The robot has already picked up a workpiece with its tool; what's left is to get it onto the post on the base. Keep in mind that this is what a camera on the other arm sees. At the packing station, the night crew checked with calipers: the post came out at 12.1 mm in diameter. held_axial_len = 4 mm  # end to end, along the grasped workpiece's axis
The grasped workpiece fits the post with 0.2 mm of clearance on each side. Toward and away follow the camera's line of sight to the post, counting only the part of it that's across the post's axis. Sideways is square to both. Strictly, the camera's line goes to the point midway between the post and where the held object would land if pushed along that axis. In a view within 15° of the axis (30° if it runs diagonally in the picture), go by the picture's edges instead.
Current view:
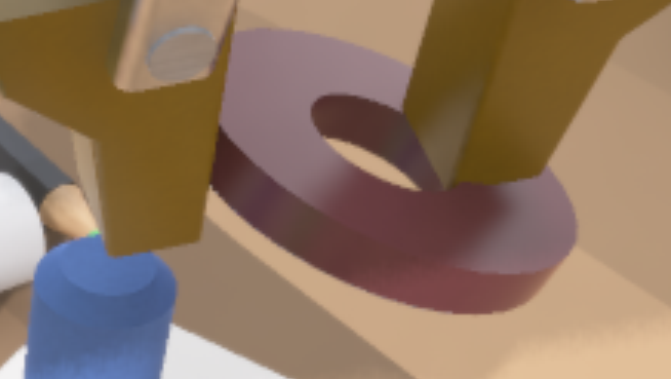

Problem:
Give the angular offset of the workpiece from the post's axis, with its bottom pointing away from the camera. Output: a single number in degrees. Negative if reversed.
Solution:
-7

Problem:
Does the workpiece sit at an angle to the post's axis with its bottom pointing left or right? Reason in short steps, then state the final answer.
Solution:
Bottom at (357, 184)
10 mm back along its center line: (424, 82)
If it were straight, that would be at (385, 80)
The difference has a component of 40.5 px right
At about 14.05 px/mm, that's 40.5 / 14.05 = 2.9 mm
Its tail end leans asin(2.9 / 10) = 17° that way, so its bottom points left
=> left

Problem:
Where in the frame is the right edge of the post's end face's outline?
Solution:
(155, 273)

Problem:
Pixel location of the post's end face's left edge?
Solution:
(60, 255)

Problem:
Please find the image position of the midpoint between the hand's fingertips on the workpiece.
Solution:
(303, 171)

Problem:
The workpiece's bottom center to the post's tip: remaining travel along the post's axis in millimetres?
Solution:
8.9 mm

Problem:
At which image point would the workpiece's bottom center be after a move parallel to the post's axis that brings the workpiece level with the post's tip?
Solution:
(334, 268)

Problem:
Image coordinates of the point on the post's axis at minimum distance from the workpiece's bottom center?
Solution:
(119, 181)
